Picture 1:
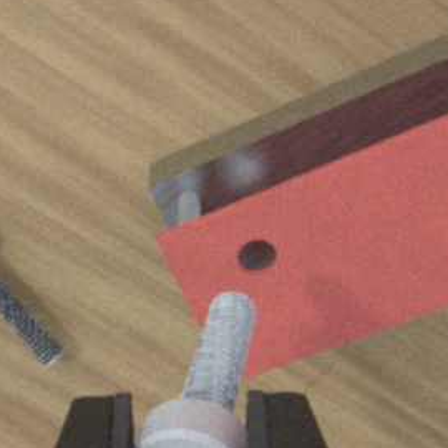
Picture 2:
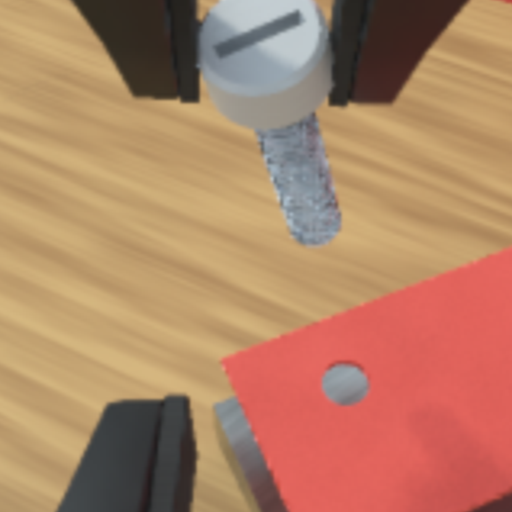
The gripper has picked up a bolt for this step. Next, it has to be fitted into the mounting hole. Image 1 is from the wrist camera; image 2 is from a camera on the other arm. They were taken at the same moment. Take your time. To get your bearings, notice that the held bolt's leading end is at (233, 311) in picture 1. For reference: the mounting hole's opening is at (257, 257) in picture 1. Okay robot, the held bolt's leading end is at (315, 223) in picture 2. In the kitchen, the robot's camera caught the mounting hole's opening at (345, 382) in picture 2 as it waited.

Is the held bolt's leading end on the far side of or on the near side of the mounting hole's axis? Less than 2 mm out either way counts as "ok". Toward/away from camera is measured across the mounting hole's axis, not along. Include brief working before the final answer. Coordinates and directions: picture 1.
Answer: Picture 1: tip at (233, 311), mounting hole at (257, 257)
Picture 2: tip at (315, 223), mounting hole at (345, 382)
Let g be the gap along the axis, d the offset away from picture 1's camera, and s the offset to the right in picture 1
s ≈ -5.5 mm
In picture 1 it looks 8.1 mm out along the axis: 0.47 g + 0.88 d + 0.03 s = 8.1
In picture 2 it looks 21.5 mm out along the axis: 0.38 g - 0.87 d + 0.31 s = 21.5
Solving: g = 37.1 mm, d = -10.4 mm
Answer: near side
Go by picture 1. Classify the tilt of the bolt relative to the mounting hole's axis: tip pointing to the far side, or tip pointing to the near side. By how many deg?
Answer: far side, 2 deg
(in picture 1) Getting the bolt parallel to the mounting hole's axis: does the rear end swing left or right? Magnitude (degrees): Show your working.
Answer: Tip at (233, 311)
30 mm back along its center line: (202, 420)
If it were straight, that would be at (244, 424)
The difference has a component of 41.5 px left
At about 7.18 px/mm, that's 41.5 / 7.18 = 5.8 mm
Its rear end leans asin(5.8 / 30) = 11° that way, so its tip points right
Answer: right, 11 deg
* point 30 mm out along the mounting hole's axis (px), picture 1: (269, 336)
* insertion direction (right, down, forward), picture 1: [0.00, -0.60, 0.80]
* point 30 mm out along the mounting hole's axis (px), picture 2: (360, 306)
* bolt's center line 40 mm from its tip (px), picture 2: (263, 48)
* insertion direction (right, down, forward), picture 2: [-0.08, 0.36, 0.93]
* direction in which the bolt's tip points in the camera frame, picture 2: [0.12, 0.36, 0.93]
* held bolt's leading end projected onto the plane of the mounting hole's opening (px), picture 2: (304, 330)
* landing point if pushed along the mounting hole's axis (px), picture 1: (224, 215)
